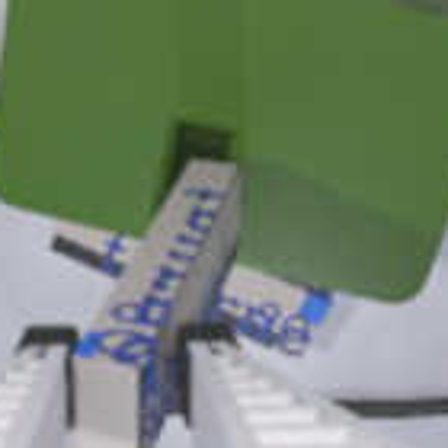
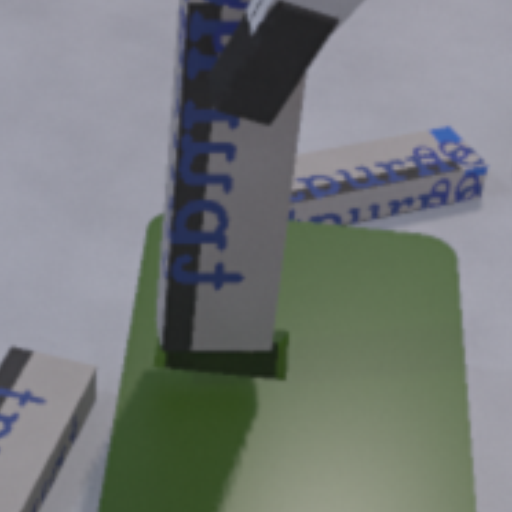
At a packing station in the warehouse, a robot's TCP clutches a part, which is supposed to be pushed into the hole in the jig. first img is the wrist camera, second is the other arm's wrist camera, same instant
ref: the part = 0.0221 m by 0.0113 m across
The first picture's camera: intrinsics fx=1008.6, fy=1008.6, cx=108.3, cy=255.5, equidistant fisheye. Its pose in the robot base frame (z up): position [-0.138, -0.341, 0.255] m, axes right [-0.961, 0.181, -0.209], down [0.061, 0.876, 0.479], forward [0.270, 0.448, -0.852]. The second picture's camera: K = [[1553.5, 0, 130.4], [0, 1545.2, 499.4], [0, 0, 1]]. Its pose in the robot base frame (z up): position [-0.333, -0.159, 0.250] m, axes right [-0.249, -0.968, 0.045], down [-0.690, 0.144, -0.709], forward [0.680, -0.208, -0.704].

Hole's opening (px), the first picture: [194, 177]
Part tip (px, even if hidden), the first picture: [215, 206]
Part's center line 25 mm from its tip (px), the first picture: [189, 258]
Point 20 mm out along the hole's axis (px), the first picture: [182, 215]
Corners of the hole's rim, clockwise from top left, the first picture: [178, 124], [232, 138], [210, 227], [158, 214]
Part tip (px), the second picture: [212, 337]
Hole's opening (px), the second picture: [222, 348]
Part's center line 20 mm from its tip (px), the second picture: [221, 251]
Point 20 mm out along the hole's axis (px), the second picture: [230, 271]
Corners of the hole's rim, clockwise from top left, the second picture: [169, 324], [279, 335], [277, 373], [163, 362]
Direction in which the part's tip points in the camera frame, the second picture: [-0.05, 0.77, 0.63]
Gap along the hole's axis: 7.8 mm
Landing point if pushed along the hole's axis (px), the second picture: [209, 366]
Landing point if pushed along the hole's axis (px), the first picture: [219, 192]

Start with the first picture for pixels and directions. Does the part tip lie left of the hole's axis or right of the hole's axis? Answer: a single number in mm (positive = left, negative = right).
-6.5

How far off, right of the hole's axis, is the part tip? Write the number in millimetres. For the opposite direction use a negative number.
6.5

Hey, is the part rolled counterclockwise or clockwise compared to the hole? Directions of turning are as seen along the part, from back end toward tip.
Counterclockwise

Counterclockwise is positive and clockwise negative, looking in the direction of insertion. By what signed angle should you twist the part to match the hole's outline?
-11°

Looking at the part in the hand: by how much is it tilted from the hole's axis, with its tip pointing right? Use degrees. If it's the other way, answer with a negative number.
5

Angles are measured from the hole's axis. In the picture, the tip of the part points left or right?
right

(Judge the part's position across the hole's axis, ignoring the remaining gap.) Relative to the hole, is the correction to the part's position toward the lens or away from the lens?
Toward the lens

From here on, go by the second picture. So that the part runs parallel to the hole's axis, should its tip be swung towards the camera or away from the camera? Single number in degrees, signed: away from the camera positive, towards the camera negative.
5

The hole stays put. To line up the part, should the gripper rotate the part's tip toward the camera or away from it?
Rotate the tip 5° away from the camera.
